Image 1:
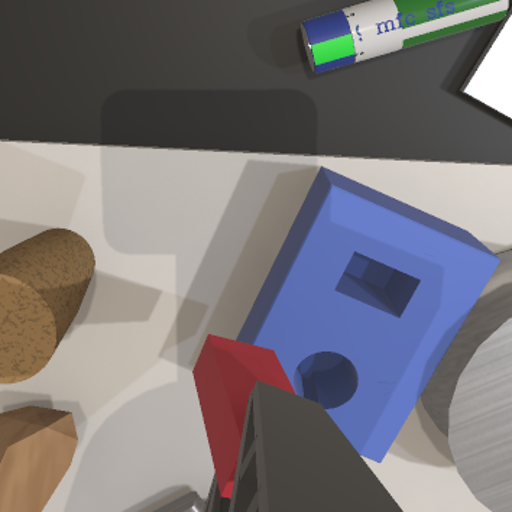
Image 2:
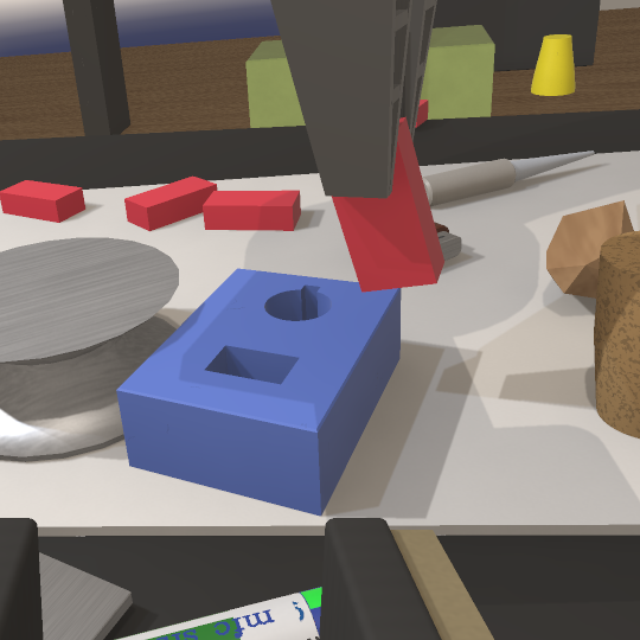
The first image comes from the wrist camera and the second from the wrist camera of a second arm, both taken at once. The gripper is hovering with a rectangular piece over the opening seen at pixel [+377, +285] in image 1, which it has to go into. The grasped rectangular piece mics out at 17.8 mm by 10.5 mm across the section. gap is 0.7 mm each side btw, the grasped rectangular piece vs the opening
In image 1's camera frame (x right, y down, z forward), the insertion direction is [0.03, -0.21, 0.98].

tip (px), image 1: (233, 360)
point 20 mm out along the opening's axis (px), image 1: (397, 323)
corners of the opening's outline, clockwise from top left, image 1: (354, 251), (421, 280), (399, 318), (334, 290)
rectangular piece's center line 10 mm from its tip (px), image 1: (243, 386)
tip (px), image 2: (403, 277)
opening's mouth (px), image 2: (251, 363)
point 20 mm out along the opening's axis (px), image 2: (245, 287)
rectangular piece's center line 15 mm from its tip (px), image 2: (386, 220)
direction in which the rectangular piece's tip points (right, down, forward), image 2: [0.36, 0.86, 0.36]
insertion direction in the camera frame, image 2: [0.11, 0.90, 0.43]
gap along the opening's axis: 0.0127 m
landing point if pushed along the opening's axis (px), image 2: (402, 324)
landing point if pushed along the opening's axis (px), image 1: (235, 333)
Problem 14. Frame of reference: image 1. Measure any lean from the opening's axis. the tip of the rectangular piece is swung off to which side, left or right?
left
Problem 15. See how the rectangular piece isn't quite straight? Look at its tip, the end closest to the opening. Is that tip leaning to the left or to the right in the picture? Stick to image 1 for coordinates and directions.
Left
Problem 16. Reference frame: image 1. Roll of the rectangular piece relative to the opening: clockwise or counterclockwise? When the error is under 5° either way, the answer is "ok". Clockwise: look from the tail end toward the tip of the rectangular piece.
ok
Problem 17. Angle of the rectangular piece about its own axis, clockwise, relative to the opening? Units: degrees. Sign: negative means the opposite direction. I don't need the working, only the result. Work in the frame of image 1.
-2
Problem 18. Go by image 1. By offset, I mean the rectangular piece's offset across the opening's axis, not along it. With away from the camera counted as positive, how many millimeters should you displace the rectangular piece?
-7.1 mm
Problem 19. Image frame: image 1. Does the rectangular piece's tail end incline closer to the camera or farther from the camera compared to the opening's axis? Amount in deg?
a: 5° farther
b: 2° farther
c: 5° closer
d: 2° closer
a
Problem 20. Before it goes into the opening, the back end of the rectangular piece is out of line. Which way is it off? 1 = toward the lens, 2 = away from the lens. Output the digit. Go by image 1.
2
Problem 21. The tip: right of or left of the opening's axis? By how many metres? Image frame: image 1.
left, 0.0391 m
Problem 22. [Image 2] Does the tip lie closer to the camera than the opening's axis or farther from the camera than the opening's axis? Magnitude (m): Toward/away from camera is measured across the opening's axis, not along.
farther, 0.0174 m
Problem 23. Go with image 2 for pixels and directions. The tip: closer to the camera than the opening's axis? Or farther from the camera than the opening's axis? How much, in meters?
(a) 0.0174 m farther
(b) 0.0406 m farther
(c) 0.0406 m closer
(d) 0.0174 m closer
a
